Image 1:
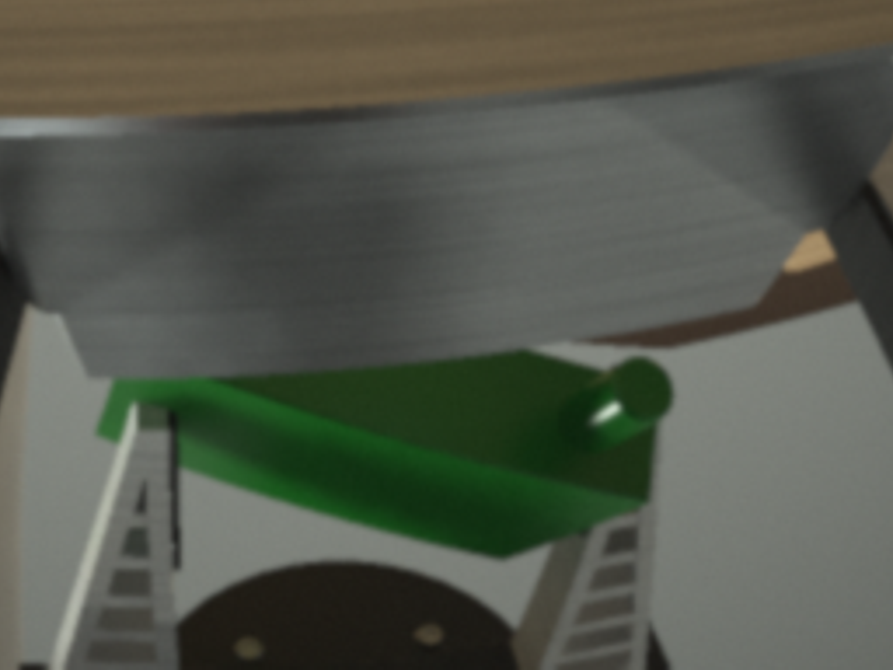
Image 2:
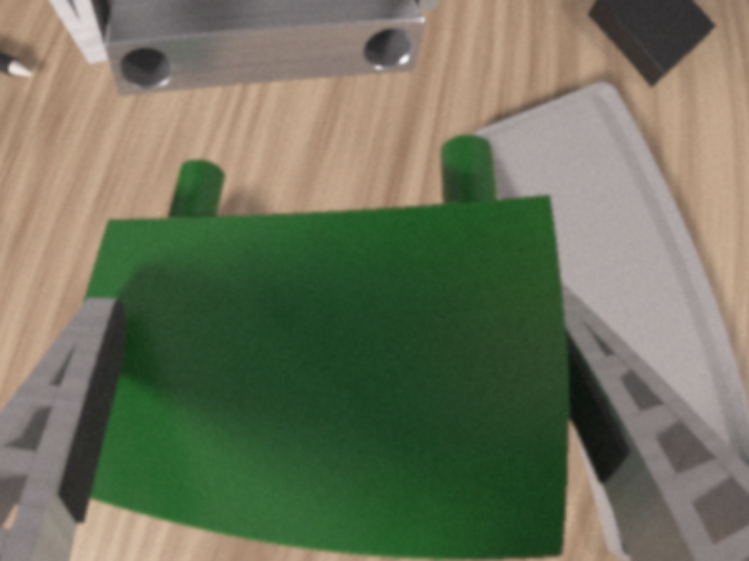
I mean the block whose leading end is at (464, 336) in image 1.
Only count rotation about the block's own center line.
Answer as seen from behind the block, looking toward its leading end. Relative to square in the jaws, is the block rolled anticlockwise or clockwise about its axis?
Anticlockwise

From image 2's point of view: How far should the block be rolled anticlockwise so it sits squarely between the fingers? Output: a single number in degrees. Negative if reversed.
-19

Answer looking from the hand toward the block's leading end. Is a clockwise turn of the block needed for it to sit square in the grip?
Yes

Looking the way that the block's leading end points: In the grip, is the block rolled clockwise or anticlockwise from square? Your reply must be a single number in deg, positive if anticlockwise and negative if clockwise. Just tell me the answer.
19
